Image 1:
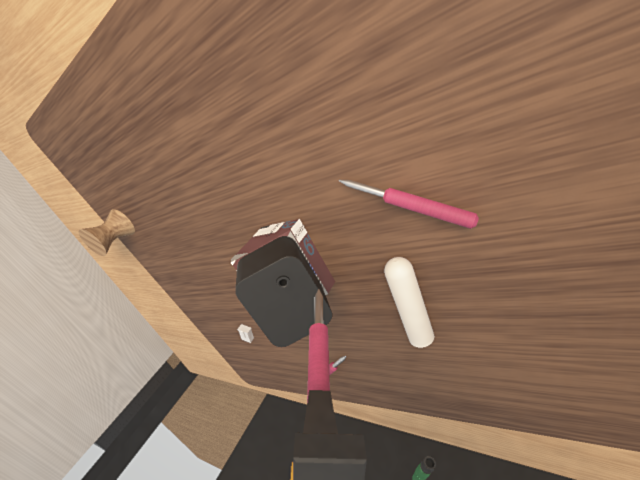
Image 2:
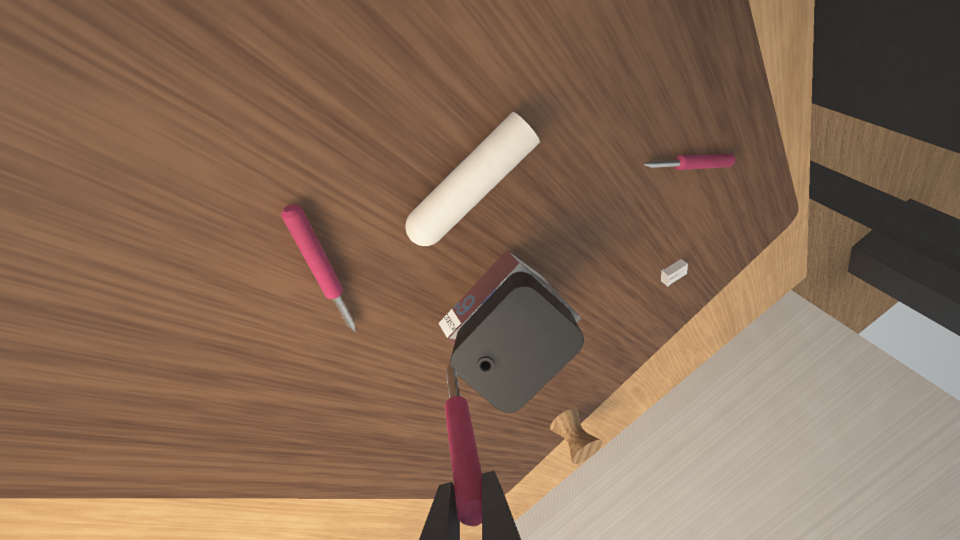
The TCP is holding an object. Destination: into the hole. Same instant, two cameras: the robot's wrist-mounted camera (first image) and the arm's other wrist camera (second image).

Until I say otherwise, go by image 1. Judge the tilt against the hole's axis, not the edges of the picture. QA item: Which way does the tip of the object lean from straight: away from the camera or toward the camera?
The tip leans 5° toward the camera.
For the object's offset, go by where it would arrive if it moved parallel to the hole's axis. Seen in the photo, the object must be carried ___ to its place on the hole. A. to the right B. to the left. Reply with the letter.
B
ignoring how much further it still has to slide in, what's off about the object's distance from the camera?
it's too close
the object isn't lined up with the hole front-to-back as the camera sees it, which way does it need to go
back, away from the camera
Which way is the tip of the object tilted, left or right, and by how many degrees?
Right, 11 degrees
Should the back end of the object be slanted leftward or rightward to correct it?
It should be slanted rightward.
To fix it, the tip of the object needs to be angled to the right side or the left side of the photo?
It needs to be angled to the left side.
